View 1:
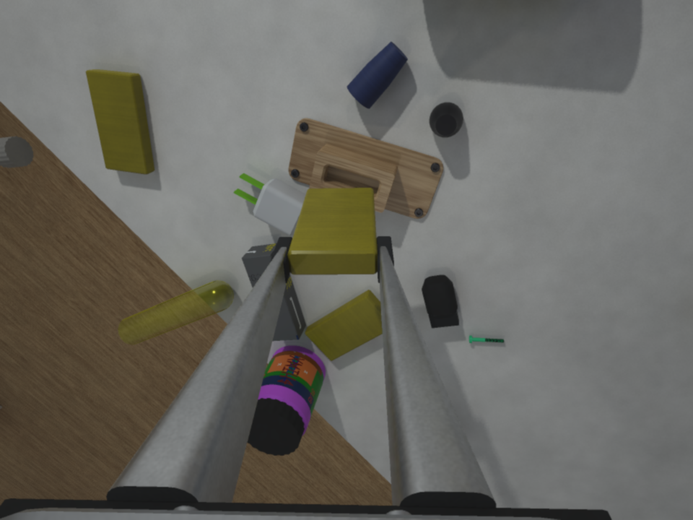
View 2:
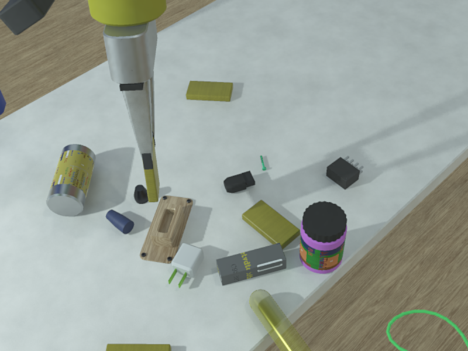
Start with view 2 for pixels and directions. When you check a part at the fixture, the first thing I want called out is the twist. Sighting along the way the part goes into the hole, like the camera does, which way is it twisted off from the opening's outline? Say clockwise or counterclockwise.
counterclockwise

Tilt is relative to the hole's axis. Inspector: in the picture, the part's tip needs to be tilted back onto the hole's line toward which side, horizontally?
Right

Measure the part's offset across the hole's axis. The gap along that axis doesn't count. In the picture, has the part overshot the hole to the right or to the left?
It has overshot to the left.

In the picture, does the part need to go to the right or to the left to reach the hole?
It needs to go to the right.

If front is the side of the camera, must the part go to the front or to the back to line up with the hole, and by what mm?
To the front, 5.5 mm.

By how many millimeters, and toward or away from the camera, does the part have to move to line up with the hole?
5.5 mm toward the camera.

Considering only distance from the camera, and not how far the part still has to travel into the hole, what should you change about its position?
Move it closer to the camera

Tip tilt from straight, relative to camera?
9° toward the camera.
